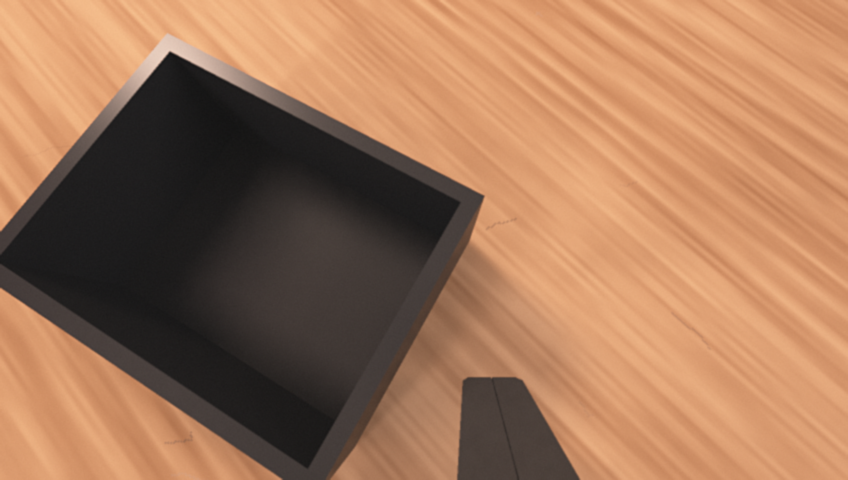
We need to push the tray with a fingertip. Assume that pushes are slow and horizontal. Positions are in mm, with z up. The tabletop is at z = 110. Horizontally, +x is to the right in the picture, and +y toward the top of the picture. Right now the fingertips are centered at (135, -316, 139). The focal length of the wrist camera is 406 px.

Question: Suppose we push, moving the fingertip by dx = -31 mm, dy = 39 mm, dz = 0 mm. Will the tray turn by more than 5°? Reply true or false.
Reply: true

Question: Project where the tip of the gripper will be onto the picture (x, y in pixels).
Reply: (363, 223)

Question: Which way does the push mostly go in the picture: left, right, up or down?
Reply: up

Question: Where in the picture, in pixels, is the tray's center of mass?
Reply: (272, 255)

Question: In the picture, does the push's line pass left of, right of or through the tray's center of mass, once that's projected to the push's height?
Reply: Right of it
